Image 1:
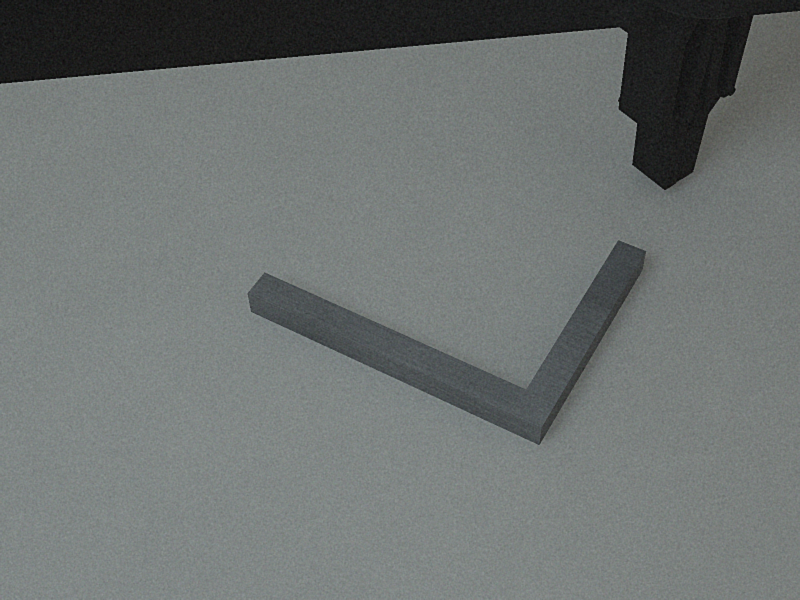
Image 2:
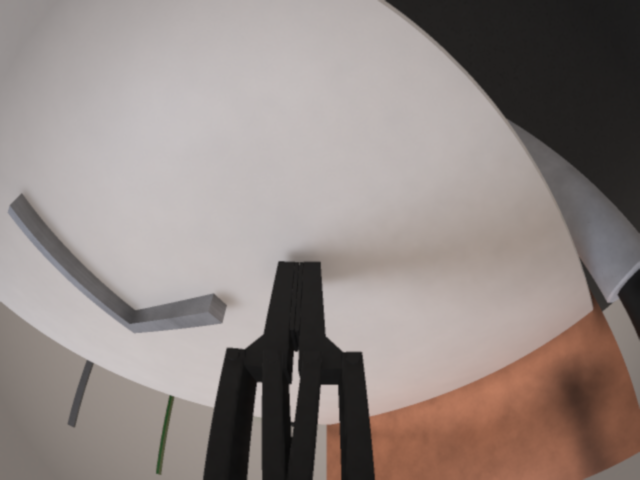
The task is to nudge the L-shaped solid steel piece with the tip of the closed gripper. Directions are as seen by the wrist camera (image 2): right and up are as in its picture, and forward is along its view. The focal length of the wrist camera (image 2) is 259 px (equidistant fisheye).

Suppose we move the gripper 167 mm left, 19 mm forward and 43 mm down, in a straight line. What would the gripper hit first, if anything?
The L-shaped solid steel piece

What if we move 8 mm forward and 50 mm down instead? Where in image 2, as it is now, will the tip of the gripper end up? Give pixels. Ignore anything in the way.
[302, 359]

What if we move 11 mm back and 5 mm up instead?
[298, 270]

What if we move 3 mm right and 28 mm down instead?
[306, 327]

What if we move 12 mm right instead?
[323, 276]

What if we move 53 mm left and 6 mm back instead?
[201, 275]
